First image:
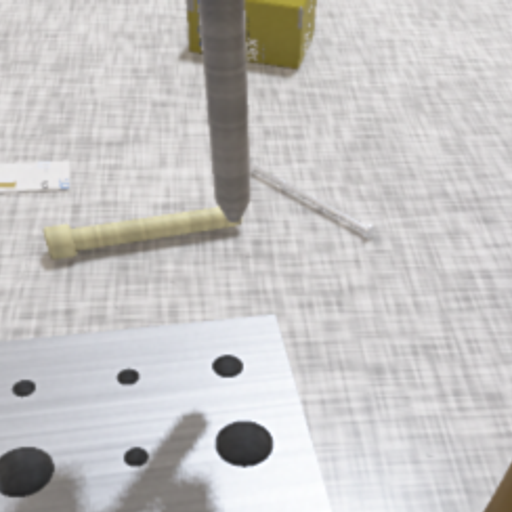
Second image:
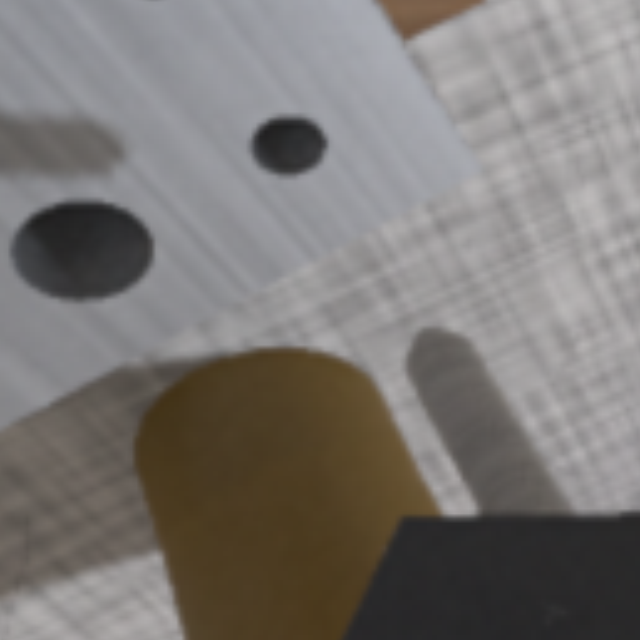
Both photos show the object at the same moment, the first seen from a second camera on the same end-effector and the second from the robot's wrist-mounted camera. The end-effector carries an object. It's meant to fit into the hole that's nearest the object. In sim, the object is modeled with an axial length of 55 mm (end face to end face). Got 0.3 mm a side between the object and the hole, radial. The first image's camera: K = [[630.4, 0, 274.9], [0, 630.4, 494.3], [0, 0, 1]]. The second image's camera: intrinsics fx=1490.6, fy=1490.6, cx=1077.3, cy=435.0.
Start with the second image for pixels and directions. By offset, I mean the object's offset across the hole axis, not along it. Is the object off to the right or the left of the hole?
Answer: It's off to the right.
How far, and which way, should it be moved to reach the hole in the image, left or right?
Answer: 2.6 mm left
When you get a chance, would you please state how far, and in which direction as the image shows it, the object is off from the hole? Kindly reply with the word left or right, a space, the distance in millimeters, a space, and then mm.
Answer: right 2.6 mm
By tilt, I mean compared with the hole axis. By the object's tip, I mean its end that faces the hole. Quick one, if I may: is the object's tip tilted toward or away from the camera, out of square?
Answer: Away
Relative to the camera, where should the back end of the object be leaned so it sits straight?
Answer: Away from the camera
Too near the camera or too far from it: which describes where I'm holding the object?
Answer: Too far from it.
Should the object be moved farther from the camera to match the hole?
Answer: No
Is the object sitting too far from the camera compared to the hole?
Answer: Yes
